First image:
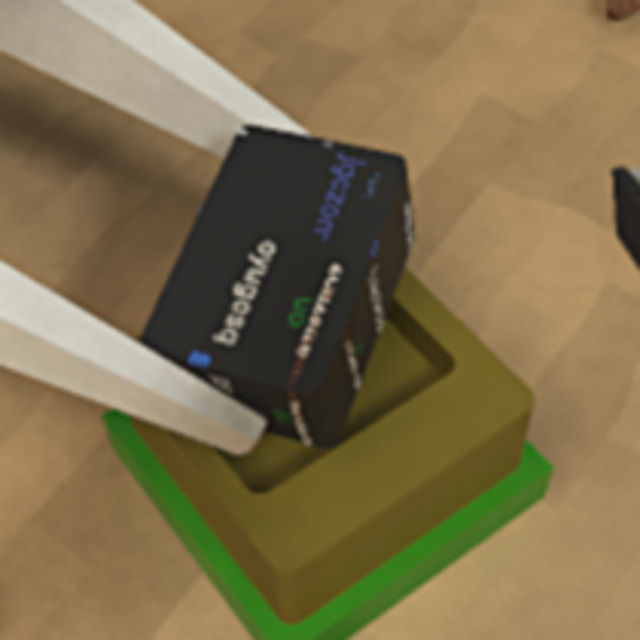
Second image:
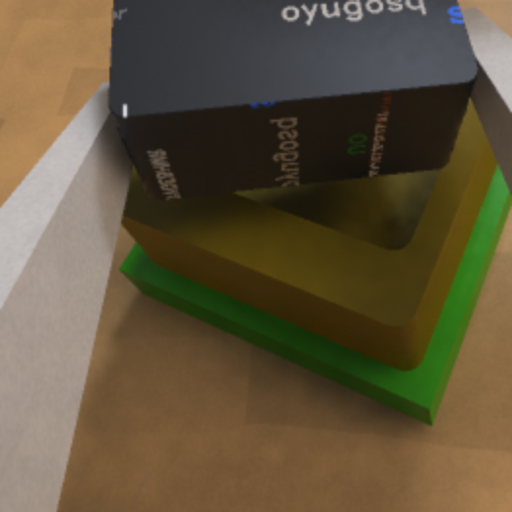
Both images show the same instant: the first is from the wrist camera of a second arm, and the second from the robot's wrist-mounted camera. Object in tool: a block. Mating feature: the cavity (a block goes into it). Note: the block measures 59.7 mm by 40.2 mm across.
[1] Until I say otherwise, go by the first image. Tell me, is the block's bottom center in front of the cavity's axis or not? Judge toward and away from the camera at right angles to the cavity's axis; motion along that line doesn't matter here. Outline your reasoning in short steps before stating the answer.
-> The first image: bottom at (297, 315), cavity at (310, 372)
The second image: bottom at (291, 99), cavity at (315, 132)
Let g be the gap along the axis, d the offset away from the first image's camera, and s the offset to the right in the first image
s ≈ -2.5 mm
In the first image it looks 13.5 mm out along the axis: 0.56 g + 0.83 d + 0.01 s = 13.5
In the second image it looks 8.0 mm out along the axis: 0.58 g - 0.23 d + 0.78 s = 8.0
Solving: g = 18.6 mm, d = 3.7 mm
Answer: No

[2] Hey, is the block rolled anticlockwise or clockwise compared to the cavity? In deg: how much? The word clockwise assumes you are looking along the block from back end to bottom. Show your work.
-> Across its bottom, its midline runs from (218, 295) to (378, 336)
Matched to the cavity, that would run from (247, 260) to (349, 373)
So it's rolled about 33° anticlockwise
Answer: 33 degrees anticlockwise

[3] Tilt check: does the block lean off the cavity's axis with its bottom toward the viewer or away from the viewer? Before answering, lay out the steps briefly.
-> If it were straight, the block would be seen about 37° from end-on
It's seen about 31° from end-on
Its back end leans 37 - 31 = 6° toward the viewer, so its bottom points away from the viewer
Answer: Away

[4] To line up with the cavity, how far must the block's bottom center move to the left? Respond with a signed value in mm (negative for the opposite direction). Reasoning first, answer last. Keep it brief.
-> Bottom at (297, 315), cavity at (310, 372)
Gap along the axis ≈ 18.6 mm
Pushed straight in, it lands at (299, 361)
Its miss has a component of 10.1 px to the left
Scale that way ≈ 4.09 px/mm
Offset = 10.1 / 4.09 = 2.5 mm
Answer: -2.5
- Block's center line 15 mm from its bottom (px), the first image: (286, 282)
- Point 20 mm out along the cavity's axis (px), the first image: (308, 323)
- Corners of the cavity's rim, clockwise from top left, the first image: (159, 379), (357, 261), (462, 365), (256, 500)
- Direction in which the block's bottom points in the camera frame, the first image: [0.14, 0.46, 0.88]
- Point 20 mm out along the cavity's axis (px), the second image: (299, 79)
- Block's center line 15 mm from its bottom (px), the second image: (288, 54)
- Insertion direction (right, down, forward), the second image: [0.16, 0.58, 0.80]
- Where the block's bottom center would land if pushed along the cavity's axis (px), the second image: (306, 147)
